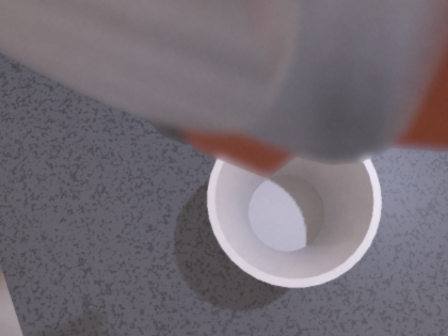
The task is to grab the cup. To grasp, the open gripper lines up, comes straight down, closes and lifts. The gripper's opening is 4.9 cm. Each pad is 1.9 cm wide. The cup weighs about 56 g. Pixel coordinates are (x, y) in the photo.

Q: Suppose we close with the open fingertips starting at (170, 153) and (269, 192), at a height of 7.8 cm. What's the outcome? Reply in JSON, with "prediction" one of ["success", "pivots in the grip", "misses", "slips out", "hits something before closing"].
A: {"prediction": "misses"}
